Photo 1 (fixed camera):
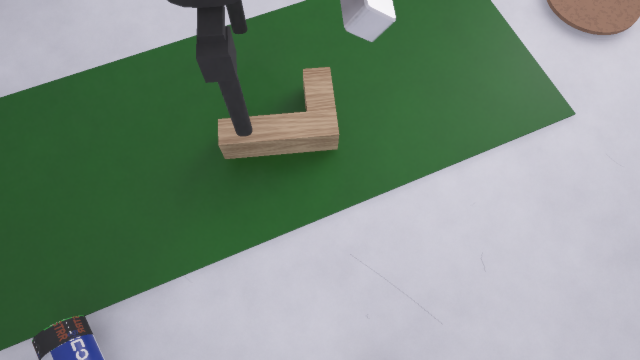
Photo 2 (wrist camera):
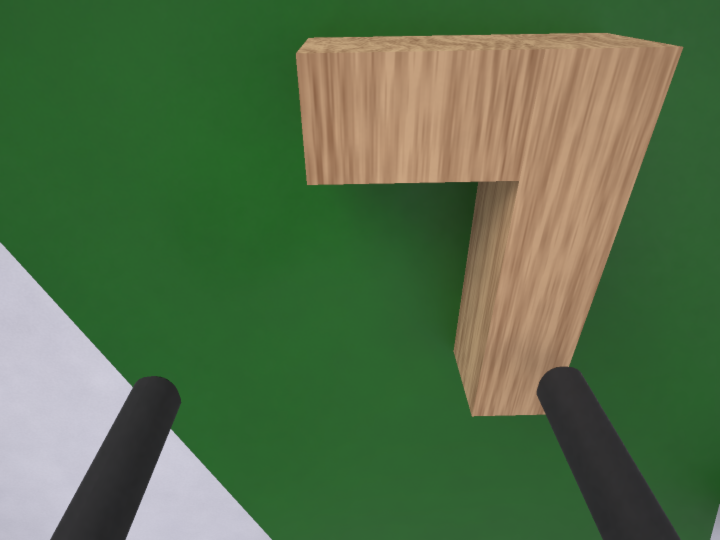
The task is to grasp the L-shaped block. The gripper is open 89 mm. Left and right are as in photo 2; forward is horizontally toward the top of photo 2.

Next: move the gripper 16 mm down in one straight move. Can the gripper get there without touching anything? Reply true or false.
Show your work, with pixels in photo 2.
Path of the gripper's tip: [359, 385] to [358, 342]
Height above the table: 33 mm to 18 mm
After 7 mm, a finger hits the L-shaped block at [530, 368].
Answer: false

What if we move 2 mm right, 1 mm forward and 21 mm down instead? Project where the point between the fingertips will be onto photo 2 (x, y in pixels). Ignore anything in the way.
[364, 327]

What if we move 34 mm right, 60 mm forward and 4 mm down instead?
[542, 141]

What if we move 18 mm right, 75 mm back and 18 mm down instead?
[405, 483]
